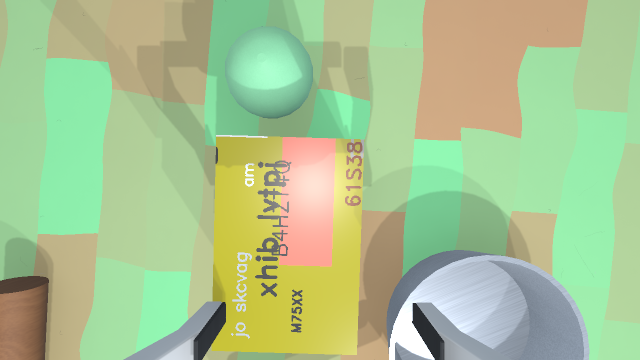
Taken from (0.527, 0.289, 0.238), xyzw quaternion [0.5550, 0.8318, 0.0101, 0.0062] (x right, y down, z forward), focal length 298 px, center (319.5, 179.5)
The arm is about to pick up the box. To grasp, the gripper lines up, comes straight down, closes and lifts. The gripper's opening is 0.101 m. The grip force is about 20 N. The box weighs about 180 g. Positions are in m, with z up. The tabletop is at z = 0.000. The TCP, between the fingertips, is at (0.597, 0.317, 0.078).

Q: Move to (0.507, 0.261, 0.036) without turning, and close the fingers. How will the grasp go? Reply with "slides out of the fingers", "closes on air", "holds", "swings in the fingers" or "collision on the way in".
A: closes on air
